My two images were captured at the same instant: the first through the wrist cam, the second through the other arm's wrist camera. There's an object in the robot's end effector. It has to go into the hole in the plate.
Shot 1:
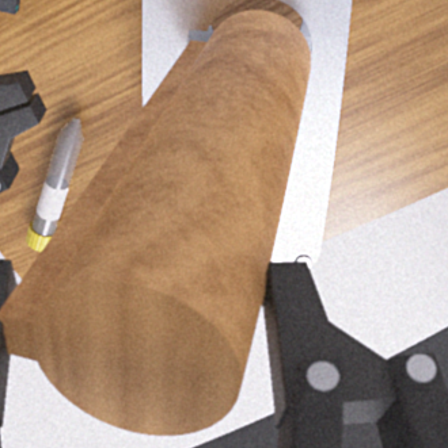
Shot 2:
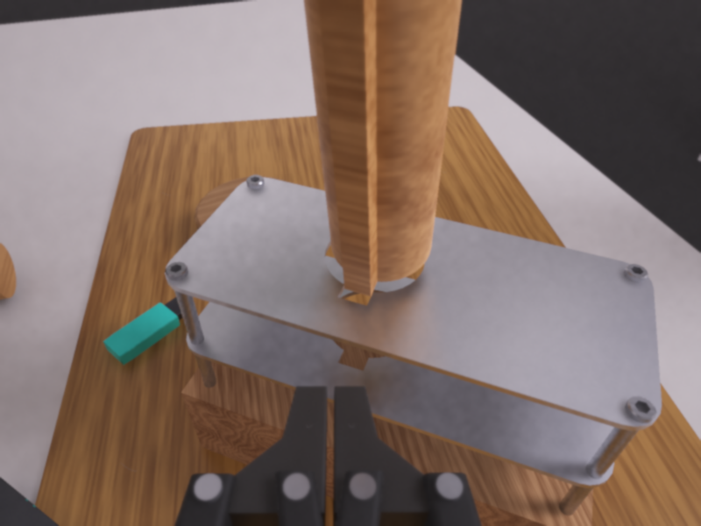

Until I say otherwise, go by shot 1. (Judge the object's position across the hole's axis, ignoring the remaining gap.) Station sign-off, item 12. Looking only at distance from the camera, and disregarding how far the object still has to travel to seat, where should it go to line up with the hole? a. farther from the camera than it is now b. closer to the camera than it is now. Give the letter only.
b

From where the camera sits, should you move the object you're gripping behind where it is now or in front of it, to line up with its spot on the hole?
In front

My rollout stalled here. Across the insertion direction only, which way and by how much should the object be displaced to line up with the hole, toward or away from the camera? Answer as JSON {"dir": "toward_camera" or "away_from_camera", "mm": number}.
{"dir": "toward_camera", "mm": 1.7}

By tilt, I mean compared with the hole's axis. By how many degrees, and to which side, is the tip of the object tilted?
9° to the right

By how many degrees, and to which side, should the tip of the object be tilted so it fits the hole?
9° to the left

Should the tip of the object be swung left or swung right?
It should be swung left.
